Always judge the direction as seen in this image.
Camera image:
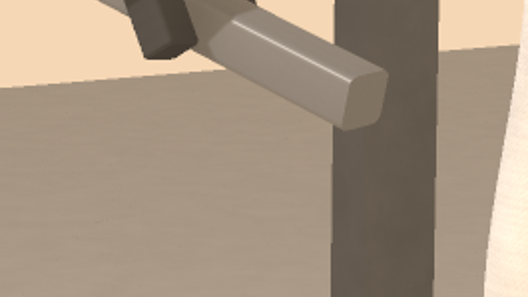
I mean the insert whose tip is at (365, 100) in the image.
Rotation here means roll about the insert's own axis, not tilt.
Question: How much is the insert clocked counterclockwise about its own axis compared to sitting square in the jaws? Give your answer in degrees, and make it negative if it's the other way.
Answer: 8
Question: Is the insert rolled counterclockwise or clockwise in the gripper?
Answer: Counterclockwise
